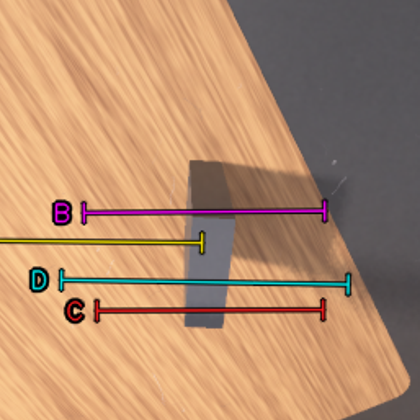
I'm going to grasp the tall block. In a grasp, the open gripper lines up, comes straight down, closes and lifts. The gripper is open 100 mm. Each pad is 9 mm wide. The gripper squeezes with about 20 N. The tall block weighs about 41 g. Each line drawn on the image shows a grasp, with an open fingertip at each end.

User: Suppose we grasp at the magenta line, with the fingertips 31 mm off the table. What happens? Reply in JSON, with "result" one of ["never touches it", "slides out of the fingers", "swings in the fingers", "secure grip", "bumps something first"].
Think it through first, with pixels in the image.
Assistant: Open fingertips: (83, 212) and (324, 210)
Way in: clear.
The fingers overlap it by 40 mm from their tips.
Width at the pads: 14 mm
Once gripped, the pads press on it head-on.
Weight: about 41 g
Center of mass: (204, 236), 9 mm horizontally from the middle of where it's gripped
The pads can hold that.
Answer: {"result": "secure grip"}
